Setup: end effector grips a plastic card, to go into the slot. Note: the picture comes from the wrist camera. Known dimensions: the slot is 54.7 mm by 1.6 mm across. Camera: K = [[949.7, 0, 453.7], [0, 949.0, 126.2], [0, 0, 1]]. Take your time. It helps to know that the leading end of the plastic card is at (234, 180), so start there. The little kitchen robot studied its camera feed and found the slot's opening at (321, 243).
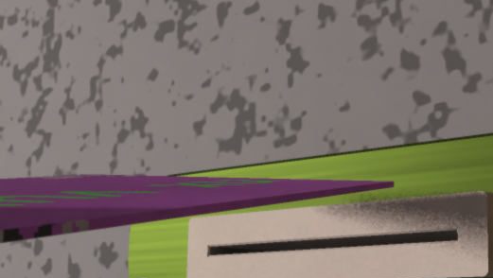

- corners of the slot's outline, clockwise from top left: (211, 246), (452, 229), (452, 240), (211, 255)
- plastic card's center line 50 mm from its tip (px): (10, 198)
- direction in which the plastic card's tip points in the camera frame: [0.26, 0.02, 0.96]
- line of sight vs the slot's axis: 41.2 deg
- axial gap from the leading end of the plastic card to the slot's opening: 16.6 mm
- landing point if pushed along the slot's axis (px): (304, 190)

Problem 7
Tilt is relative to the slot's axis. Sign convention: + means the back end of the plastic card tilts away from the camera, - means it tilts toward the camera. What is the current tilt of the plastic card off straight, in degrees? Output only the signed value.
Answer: -18.6

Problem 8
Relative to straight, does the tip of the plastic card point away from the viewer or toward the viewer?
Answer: away

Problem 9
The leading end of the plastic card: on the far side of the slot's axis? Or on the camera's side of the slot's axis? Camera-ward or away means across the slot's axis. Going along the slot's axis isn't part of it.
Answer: far side

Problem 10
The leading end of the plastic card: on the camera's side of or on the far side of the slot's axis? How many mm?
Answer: far side, 5.3 mm

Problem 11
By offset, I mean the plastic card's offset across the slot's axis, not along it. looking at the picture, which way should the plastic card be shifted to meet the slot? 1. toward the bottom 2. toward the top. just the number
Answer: 1

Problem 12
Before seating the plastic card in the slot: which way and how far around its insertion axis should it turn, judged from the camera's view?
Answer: counterclockwise 5.5°

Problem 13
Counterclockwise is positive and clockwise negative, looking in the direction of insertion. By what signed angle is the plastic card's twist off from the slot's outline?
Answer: -5.5°

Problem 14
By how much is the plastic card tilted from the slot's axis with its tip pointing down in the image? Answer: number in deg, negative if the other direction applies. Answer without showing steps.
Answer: -7.0

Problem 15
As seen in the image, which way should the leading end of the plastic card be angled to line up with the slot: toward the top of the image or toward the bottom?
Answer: bottom
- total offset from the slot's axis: 10.2 mm
